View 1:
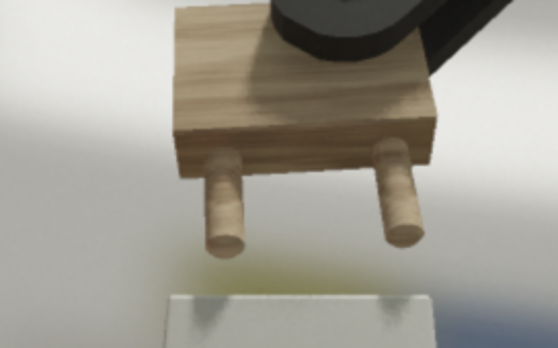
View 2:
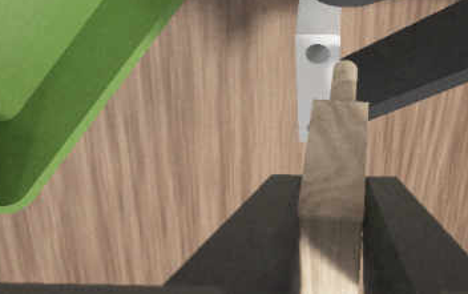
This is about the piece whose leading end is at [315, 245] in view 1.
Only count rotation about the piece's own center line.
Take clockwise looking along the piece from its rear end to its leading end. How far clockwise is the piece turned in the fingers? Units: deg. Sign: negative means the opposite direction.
-0.1

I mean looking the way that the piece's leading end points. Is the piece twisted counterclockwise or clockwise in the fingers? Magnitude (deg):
Counterclockwise, 0.1°
